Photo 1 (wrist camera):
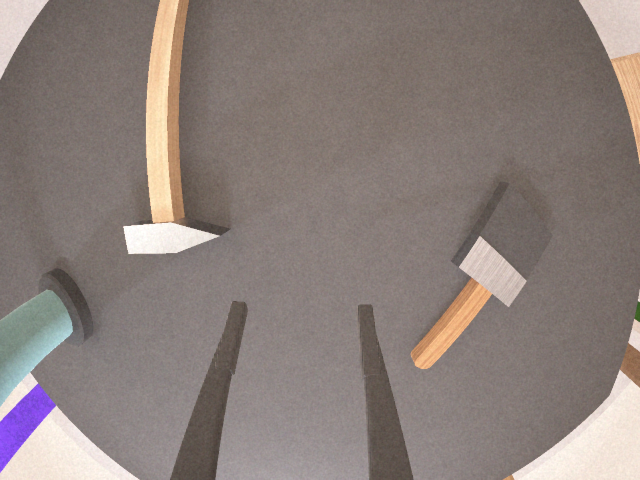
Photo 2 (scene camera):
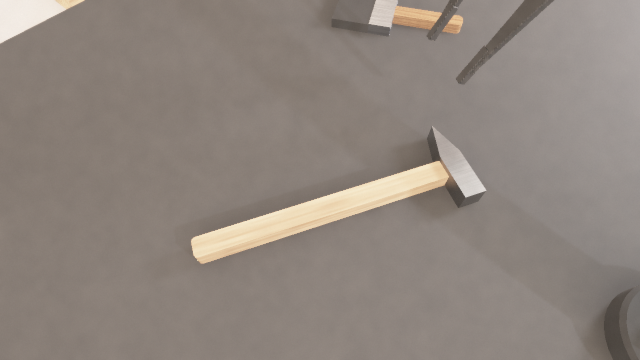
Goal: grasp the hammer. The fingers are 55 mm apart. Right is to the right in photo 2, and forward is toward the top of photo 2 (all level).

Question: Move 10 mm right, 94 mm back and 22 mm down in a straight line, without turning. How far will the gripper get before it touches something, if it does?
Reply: All the way
